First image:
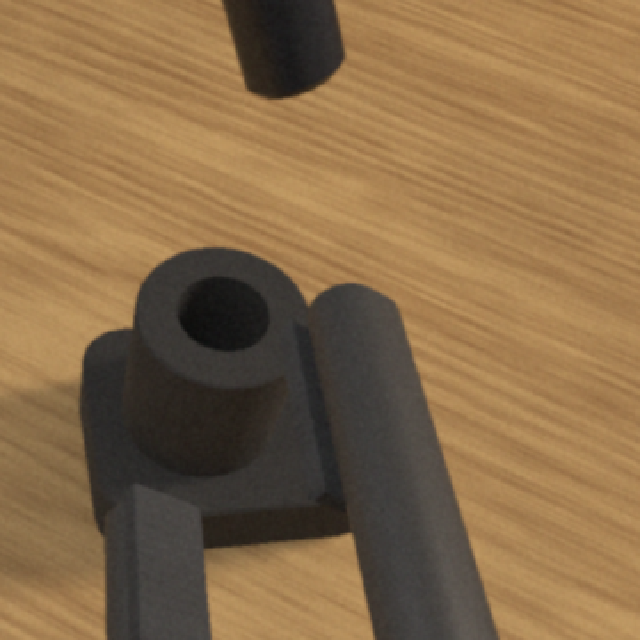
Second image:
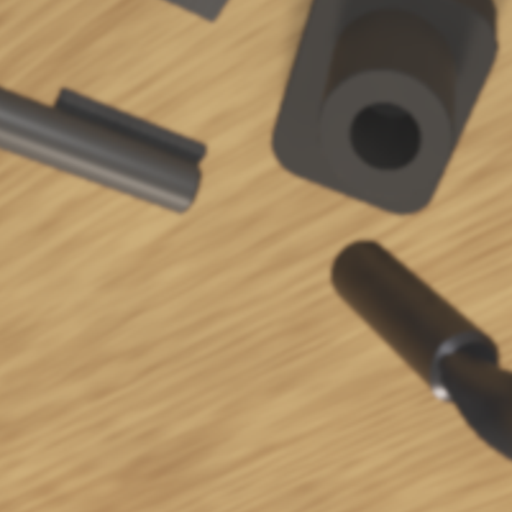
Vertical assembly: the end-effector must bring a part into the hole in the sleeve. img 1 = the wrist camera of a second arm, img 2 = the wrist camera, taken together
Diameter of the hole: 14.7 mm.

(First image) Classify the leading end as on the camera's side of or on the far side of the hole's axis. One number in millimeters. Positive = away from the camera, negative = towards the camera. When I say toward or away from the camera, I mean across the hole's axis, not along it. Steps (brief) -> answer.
The first image: leading end at [296, 78], hole at [223, 313]
The second image: leading end at [359, 269], hole at [385, 137]
Let g be the gap along the axis, d the offset away from the first image's camera, and s the offset to the right in the first image
s ≈ 1.3 mm
In the first image it looks 28.1 mm out along the axis: 0.63 g + 0.78 d = 28.1
In the second image it looks -1.6 mm across the axis (right is positive): 0.81 d - 0.59 s = -1.6
Solving: g = 45.9 mm, d = -1.0 mm
Answer: -1.0
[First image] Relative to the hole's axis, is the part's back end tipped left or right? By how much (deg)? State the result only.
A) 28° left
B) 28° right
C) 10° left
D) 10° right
A
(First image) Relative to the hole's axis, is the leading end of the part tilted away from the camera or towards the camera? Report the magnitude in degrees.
12° towards
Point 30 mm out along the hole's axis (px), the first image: [260, 172]
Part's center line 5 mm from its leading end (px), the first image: [286, 37]
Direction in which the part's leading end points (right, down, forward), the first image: [0.35, 0.71, 0.61]
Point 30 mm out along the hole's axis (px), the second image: [375, 218]
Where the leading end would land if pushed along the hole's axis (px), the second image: [377, 137]
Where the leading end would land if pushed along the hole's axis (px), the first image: [230, 320]
